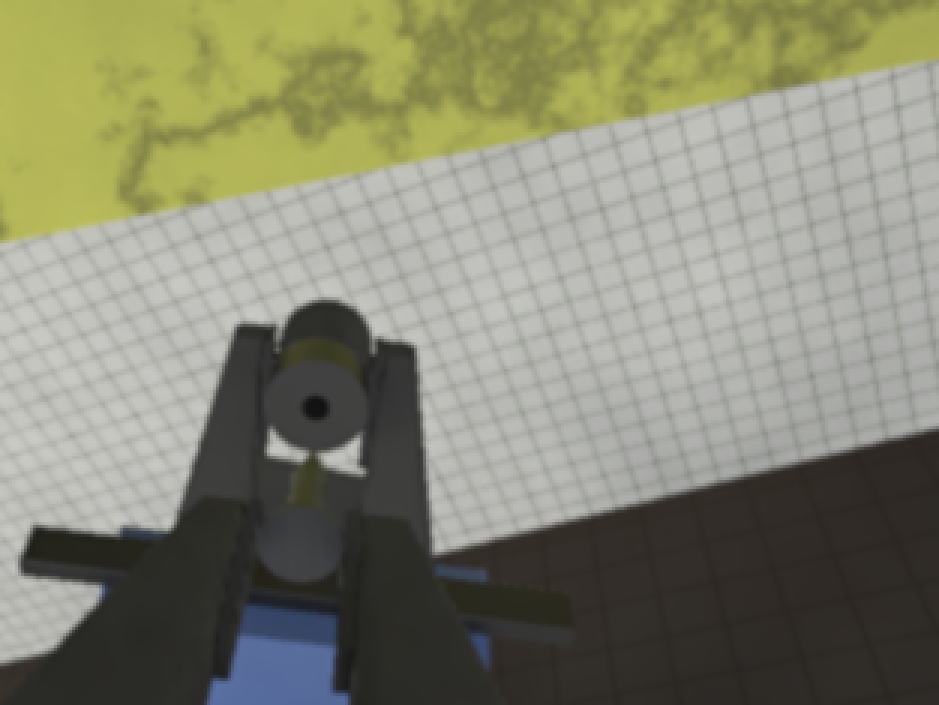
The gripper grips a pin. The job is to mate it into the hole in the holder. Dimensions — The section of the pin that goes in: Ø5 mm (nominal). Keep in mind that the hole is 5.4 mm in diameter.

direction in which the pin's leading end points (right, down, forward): [0.06, -0.41, 0.91]
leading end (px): (313, 453)
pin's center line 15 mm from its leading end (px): (306, 501)

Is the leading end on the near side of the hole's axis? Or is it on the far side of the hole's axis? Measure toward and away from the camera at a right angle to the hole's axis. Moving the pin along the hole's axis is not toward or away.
near side

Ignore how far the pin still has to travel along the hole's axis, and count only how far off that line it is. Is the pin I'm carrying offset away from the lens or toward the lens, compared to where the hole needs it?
It's offset toward the lens.
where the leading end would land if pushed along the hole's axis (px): (329, 353)

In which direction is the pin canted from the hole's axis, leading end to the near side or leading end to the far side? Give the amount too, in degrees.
4° to the far side
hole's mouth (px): (315, 408)
